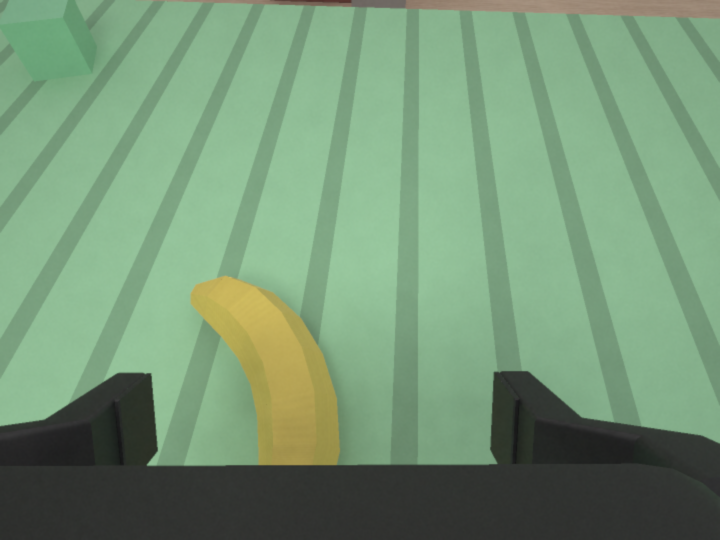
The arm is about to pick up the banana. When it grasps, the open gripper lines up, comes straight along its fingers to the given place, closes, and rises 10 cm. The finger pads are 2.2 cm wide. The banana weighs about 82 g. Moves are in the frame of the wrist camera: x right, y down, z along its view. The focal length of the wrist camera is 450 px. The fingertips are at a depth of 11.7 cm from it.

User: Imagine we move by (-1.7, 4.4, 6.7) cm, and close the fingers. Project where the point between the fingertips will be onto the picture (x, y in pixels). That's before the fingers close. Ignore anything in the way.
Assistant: (295, 468)

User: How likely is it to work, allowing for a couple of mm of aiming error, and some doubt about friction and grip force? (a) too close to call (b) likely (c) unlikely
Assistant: b

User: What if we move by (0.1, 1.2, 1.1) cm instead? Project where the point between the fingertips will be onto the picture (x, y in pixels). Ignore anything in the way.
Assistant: (330, 442)

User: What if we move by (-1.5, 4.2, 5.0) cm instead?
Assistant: (292, 482)

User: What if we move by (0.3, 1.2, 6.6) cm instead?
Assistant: (343, 389)

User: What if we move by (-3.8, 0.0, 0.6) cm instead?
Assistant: (185, 404)

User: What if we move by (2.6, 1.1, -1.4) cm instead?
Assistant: (433, 477)

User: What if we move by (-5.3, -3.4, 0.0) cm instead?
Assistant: (120, 279)
